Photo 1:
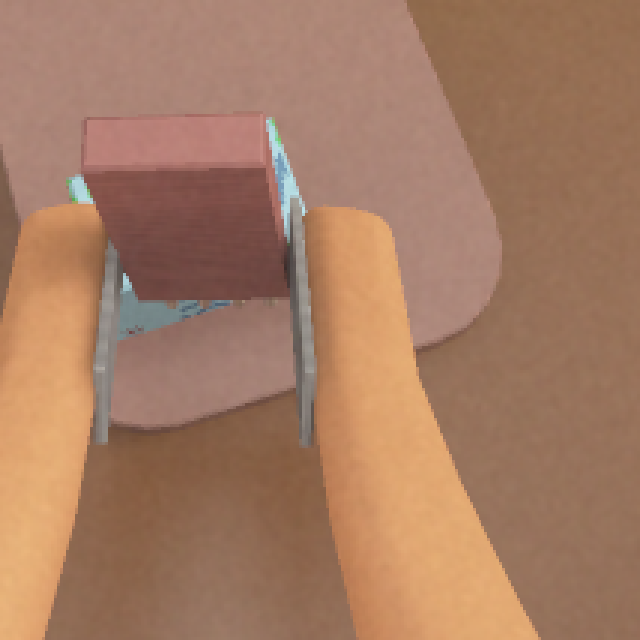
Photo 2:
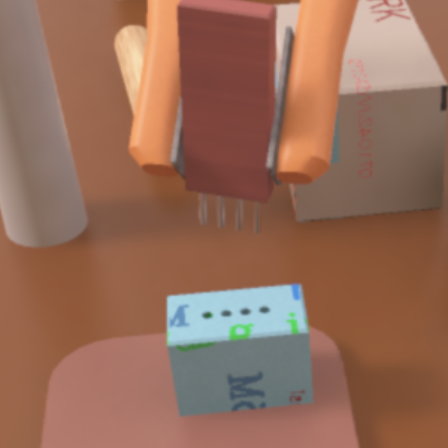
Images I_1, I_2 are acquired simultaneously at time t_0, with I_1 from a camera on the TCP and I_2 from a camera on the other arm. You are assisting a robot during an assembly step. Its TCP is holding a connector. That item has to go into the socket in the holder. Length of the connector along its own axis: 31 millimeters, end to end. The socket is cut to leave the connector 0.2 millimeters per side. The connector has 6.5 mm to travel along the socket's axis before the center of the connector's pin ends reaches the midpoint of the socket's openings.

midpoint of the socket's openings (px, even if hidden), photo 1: [188, 204]
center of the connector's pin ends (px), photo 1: [221, 302]
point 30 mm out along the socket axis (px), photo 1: [176, 45]
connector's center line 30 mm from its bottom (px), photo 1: [174, 148]
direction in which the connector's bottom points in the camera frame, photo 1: [0.10, 0.52, 0.85]
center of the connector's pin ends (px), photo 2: [230, 227]
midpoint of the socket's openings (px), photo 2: [236, 311]
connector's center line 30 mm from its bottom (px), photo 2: [227, 13]
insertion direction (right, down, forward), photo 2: [0.01, 0.74, 0.67]
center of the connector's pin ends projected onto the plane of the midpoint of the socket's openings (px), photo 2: [234, 266]
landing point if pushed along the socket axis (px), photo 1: [222, 327]

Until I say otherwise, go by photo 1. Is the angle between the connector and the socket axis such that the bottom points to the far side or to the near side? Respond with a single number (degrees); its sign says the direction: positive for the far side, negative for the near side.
-1

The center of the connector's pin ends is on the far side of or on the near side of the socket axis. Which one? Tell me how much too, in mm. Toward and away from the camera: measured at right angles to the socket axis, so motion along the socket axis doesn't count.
near side, 10.5 mm

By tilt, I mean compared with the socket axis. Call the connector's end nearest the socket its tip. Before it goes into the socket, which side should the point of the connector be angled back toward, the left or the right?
It should be angled back toward the left.

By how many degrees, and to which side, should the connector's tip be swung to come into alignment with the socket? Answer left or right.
5 degrees, left

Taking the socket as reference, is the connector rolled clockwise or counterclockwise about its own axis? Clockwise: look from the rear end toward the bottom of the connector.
clockwise

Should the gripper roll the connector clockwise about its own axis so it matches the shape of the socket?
no

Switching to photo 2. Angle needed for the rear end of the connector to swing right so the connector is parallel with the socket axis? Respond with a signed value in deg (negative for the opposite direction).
-5

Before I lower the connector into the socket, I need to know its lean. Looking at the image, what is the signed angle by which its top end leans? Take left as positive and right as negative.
-5°
